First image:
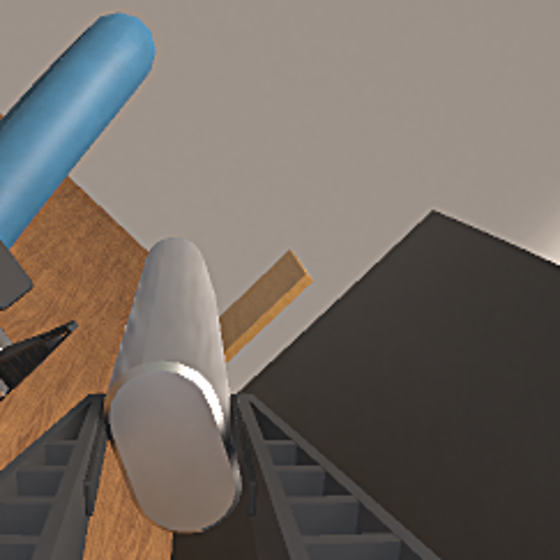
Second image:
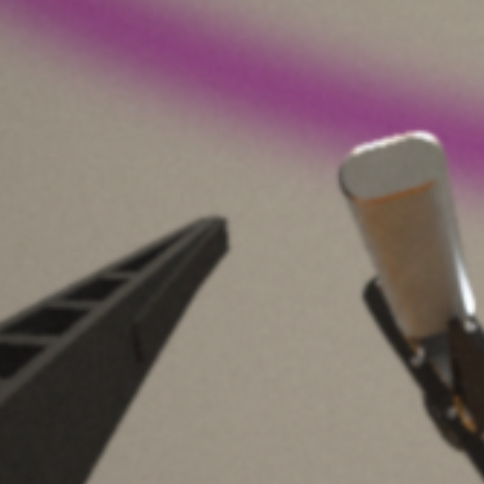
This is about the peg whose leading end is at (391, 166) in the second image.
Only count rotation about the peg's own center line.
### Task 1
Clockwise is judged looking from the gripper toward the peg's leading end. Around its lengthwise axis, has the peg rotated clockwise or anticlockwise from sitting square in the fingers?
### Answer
anticlockwise
